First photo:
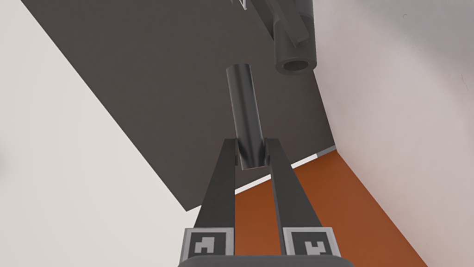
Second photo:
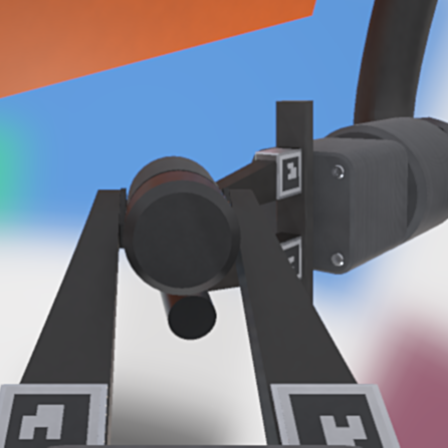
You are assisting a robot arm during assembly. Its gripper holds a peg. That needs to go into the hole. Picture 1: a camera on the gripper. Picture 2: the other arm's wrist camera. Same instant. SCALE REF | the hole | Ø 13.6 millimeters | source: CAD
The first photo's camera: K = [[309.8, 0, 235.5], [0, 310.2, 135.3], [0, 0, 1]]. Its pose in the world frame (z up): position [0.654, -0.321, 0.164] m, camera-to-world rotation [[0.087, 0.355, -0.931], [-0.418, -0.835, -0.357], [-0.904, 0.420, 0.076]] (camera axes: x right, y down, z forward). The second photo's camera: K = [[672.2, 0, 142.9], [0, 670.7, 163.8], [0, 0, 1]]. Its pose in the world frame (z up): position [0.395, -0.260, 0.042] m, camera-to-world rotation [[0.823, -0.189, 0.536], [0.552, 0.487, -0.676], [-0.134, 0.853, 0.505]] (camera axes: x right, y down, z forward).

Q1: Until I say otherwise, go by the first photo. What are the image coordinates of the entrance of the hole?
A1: (295, 67)
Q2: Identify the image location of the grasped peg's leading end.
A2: (238, 68)
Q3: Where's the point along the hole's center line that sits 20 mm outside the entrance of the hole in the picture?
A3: (297, 102)
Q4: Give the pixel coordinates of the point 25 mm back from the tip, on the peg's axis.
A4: (245, 114)
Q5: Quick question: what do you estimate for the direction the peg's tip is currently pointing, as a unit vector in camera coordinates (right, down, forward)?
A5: [-0.16, -0.98, 0.13]
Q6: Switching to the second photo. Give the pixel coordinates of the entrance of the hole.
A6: (172, 200)
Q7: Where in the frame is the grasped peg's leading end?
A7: (192, 318)
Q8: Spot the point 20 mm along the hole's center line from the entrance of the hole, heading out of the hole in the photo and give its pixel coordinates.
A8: (169, 187)
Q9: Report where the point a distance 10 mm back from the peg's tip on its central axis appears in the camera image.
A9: (186, 299)
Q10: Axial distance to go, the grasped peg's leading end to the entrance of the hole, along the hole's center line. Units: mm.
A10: 2.4 mm
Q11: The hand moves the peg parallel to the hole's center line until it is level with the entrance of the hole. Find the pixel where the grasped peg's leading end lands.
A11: (192, 321)
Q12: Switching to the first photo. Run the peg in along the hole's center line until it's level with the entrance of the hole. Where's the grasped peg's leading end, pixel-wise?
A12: (238, 64)
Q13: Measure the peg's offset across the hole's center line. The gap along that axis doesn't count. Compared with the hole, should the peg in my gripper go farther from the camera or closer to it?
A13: It should go farther from the camera.
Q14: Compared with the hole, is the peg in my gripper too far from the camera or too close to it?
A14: It's too close to the camera.
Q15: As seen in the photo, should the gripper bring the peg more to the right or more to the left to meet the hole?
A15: It should bring it more to the right.
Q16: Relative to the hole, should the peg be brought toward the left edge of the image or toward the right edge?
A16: It should be brought toward the right edge.
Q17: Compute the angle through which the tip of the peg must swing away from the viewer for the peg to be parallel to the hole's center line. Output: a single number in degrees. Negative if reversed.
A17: 6
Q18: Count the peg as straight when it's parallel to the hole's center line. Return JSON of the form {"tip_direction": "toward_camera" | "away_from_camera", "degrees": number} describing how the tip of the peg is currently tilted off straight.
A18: {"tip_direction": "toward_camera", "degrees": 6}
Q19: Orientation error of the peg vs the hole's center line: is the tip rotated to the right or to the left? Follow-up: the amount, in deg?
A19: 8 deg left
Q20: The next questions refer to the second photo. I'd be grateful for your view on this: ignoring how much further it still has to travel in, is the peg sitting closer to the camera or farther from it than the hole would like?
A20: farther
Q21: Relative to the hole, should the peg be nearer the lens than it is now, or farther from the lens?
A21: Nearer
